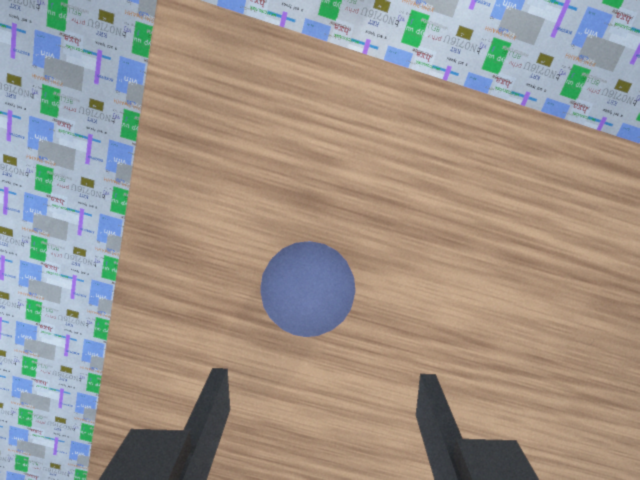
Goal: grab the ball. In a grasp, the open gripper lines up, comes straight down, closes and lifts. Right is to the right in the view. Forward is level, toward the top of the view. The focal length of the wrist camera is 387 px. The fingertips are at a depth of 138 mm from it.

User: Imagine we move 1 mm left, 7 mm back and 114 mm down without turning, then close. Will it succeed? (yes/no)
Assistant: no
